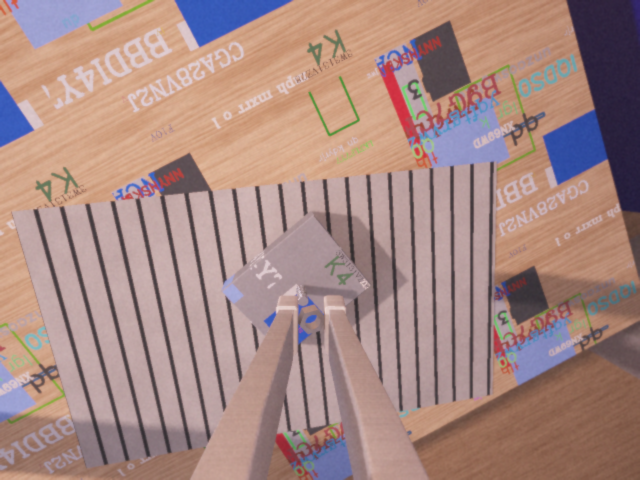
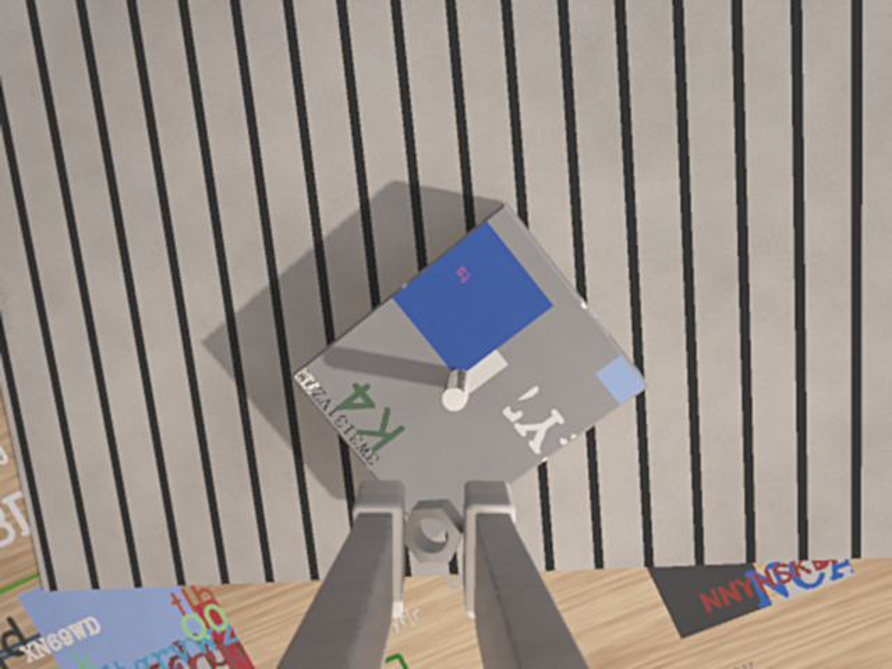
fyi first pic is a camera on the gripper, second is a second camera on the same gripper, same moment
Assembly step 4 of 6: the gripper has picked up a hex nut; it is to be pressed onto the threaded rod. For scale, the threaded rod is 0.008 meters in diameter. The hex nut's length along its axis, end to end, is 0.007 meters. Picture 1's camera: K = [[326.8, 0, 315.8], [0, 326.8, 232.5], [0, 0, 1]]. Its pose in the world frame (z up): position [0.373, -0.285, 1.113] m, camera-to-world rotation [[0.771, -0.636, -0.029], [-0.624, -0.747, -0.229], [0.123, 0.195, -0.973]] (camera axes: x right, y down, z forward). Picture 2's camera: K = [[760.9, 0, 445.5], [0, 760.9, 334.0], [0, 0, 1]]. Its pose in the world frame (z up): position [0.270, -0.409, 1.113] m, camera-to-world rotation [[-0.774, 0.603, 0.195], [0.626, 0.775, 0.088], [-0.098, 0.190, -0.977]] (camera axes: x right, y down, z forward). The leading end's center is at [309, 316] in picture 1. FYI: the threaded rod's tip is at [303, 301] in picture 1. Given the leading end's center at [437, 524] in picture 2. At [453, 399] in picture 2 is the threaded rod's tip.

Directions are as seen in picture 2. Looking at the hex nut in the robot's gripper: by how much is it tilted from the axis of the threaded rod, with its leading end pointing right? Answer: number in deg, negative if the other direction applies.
9
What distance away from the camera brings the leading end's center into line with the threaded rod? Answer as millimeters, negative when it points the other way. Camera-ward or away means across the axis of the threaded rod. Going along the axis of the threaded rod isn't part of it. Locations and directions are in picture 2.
-14.3
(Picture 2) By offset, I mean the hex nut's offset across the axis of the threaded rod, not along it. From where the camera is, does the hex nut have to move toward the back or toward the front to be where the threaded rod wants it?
front
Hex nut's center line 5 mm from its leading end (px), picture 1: [311, 320]
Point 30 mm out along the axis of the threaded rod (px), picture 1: [307, 319]
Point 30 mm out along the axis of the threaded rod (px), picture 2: [444, 429]
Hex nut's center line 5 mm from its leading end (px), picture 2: [432, 533]
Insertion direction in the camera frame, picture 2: [0.10, -0.19, 0.98]
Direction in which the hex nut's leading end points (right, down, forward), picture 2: [0.25, -0.14, 0.96]
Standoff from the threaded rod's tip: 56.5 mm
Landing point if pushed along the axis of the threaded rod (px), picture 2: [457, 446]
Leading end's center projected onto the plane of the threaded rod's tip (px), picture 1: [301, 281]
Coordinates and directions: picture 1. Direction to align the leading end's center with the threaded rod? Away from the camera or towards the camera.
Away
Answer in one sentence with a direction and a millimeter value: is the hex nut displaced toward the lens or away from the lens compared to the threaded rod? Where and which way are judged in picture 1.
It is displaced 15.0 mm toward the lens.
